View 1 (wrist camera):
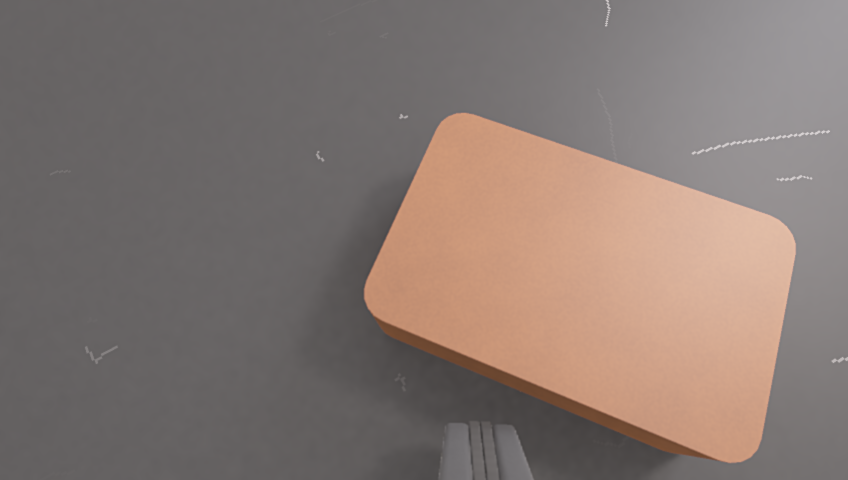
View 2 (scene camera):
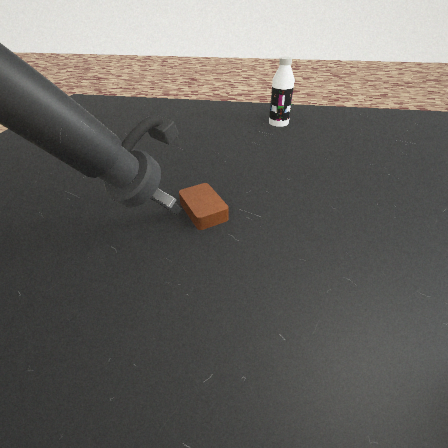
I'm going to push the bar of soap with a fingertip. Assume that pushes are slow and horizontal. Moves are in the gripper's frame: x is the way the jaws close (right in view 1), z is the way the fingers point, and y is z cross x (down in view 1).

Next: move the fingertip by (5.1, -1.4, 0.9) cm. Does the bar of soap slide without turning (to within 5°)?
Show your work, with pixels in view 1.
The push goes from (478, 445) to (696, 376).
In view 1, it goes mostly right.
The center of mass is at (567, 280).
The push's line passes below the center of mass.
Pushing right, below the center of mass, turns it counterclockwise.
Answer: No
